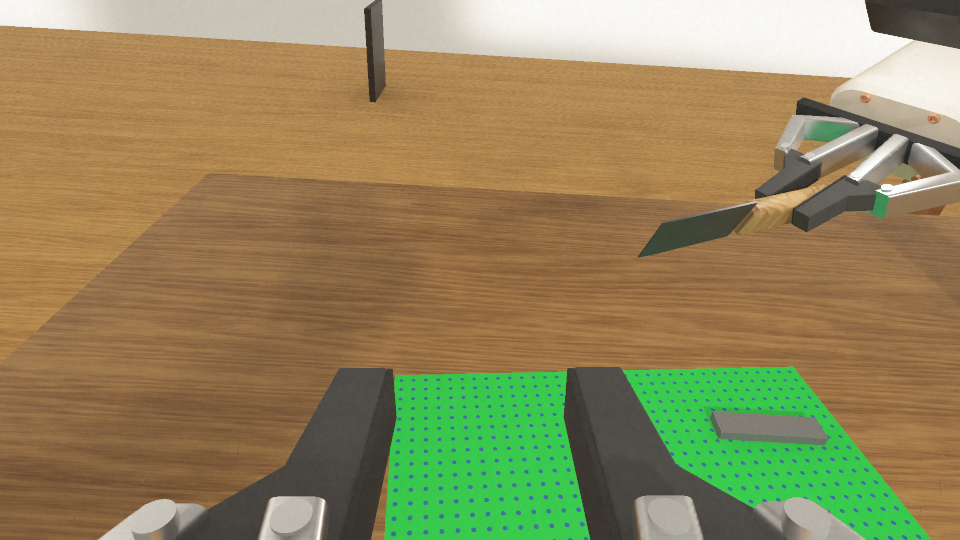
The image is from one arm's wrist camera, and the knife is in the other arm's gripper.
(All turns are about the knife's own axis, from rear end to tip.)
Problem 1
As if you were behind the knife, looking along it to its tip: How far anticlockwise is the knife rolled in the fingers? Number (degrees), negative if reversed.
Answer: 21.3
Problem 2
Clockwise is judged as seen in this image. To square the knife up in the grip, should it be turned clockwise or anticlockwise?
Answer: Anticlockwise
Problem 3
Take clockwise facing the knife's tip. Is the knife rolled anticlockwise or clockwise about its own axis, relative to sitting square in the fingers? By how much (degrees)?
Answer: Clockwise, 21.3°
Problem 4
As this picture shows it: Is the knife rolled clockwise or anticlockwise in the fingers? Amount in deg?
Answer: Clockwise, 21.3°
